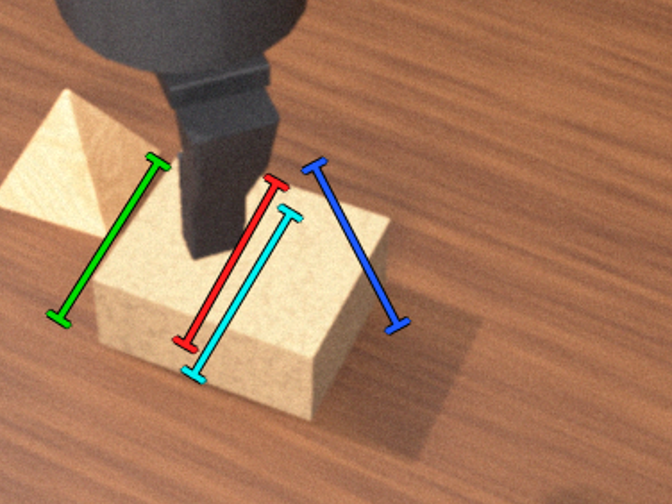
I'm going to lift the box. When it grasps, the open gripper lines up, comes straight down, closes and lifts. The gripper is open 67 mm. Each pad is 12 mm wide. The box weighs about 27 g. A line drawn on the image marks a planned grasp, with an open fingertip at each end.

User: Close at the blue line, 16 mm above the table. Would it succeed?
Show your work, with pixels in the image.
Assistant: Open fingertips: [314, 165] and [397, 325]
Way in: clear.
The fingers overlap it by 13 mm from their tips.
They meet a corner or a slope.
That's too steep for friction to hold.
Answer: No.
